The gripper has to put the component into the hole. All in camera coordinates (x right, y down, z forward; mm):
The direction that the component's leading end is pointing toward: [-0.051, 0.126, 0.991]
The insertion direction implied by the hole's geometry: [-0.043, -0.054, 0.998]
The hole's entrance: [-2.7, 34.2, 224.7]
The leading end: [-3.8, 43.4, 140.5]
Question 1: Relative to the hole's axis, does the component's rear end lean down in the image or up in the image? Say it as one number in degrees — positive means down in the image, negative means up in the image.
-10
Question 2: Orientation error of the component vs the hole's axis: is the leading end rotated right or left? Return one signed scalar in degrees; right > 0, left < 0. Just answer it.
-1
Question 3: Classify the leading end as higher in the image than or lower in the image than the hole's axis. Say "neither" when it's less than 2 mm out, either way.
Lower
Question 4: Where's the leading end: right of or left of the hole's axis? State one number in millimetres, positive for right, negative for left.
-5
